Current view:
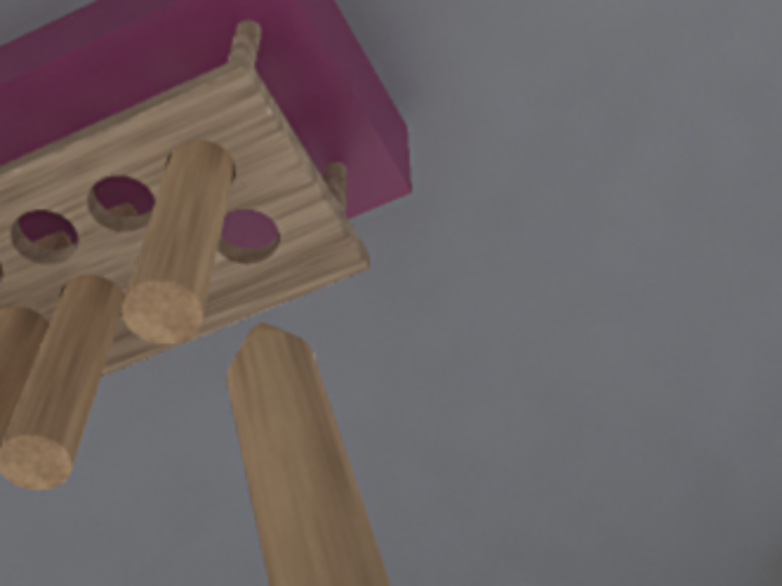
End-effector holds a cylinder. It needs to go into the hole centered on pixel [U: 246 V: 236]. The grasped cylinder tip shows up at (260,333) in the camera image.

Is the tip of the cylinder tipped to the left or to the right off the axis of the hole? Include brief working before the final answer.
Tip at (260,333)
30 mm back along its center line: (312,525)
If it were straight, that would be at (231,550)
The difference has a component of 76.7 px to the right
At about 9.12 px/mm, that's 76.7 / 9.12 = 8.4 mm
Its rear end leans asin(8.4 / 30) = 16° that way, so its tip points to the left
Answer: Left

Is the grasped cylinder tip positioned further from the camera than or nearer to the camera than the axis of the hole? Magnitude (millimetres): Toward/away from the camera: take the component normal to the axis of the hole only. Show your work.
Tip at (260,333), hole at (246,236)
Gap along the axis ≈ 40.3 mm
Pushed straight in, it lands at (284,156)
Its miss has a component of 85.2 px nearer to the camera
Scale that way ≈ 4.52 px/mm
Offset = 85.2 / 4.52 = 18.8 mm
Answer: Nearer, 18.8 mm

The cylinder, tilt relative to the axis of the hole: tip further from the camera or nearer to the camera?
Further

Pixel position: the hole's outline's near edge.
(250,209)

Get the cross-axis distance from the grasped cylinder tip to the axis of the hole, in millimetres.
19.4 mm
